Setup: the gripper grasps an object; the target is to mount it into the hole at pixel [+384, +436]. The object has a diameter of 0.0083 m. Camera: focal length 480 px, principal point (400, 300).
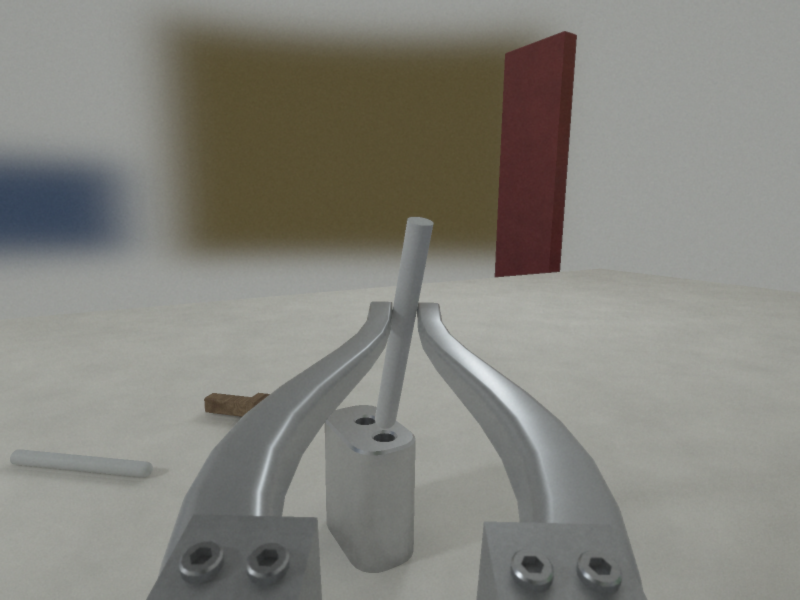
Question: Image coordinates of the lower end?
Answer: (384, 426)

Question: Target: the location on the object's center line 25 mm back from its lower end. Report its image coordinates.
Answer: (393, 374)

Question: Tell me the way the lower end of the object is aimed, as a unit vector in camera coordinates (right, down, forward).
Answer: [-0.15, 0.88, 0.45]

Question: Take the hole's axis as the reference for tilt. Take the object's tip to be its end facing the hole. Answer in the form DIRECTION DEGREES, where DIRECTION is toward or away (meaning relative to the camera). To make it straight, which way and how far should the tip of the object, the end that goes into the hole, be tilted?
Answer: toward 17

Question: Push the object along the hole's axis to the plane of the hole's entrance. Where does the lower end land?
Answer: (384, 446)

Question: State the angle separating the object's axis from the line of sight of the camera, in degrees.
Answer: 49°

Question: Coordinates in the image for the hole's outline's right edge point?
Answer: (395, 435)

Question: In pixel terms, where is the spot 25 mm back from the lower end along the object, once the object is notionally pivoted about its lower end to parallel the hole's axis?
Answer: (384, 364)

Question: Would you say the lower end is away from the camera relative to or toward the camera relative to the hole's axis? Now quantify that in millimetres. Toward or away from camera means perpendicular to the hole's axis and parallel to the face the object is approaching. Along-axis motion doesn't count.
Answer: Toward, 8.8 mm

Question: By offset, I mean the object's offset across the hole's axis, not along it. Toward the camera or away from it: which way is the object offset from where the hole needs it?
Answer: Toward

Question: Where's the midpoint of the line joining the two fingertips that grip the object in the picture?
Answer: (404, 306)

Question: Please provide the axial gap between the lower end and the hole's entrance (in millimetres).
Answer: 8.5 mm

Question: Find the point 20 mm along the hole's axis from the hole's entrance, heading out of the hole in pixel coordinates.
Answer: (384, 390)
